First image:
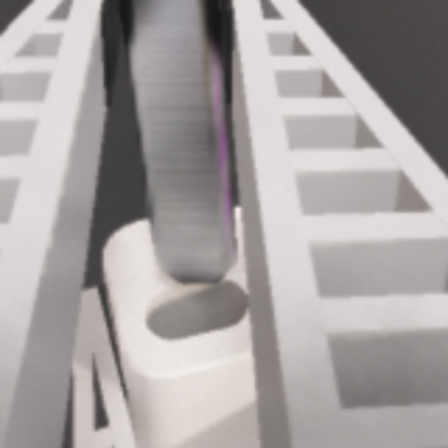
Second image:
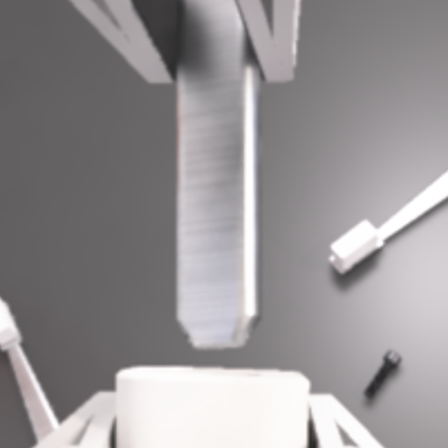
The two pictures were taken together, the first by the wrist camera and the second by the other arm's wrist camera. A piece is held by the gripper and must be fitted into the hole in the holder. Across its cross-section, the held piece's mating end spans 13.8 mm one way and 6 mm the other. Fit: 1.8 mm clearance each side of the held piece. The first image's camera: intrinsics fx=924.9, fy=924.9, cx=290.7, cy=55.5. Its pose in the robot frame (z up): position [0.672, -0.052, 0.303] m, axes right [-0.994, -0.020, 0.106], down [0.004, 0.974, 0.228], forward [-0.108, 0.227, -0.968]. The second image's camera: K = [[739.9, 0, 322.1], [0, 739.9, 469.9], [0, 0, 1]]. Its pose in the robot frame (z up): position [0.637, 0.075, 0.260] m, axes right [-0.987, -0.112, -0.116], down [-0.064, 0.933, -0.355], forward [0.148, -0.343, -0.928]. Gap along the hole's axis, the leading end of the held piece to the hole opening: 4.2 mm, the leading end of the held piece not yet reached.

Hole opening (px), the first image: [197, 308]
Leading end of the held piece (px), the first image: [198, 275]
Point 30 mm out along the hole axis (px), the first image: [197, 194]
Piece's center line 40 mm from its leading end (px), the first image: [176, 72]
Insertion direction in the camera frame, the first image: [-0.07, 0.73, 0.68]
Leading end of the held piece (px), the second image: [218, 345]
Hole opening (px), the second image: [209, 373]
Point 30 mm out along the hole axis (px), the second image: [212, 166]
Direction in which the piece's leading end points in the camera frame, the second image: [0.01, 1.00, -0.04]
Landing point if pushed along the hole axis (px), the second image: [218, 372]
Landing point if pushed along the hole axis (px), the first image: [198, 289]
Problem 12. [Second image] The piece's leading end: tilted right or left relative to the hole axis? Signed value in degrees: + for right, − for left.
1
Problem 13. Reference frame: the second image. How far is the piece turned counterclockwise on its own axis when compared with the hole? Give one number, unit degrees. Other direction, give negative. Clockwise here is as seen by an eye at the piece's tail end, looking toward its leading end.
-20
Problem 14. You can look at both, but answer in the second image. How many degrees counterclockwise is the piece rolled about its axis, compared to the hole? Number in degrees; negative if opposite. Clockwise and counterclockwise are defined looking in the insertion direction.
-20
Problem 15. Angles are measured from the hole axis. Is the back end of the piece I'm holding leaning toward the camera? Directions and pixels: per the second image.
No.
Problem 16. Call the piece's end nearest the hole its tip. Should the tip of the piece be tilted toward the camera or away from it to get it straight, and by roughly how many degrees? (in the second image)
Away from the camera, 12°
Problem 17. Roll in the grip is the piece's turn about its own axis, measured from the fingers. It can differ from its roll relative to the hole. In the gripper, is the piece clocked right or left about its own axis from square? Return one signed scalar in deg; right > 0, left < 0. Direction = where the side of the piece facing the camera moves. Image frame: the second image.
-8
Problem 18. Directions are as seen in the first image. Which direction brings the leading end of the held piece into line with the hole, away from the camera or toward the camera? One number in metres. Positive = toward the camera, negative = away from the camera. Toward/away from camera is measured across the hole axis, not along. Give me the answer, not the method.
0.0036
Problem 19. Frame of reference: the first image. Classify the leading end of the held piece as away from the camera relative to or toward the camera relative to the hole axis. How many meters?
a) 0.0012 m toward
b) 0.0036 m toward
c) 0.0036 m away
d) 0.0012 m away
c
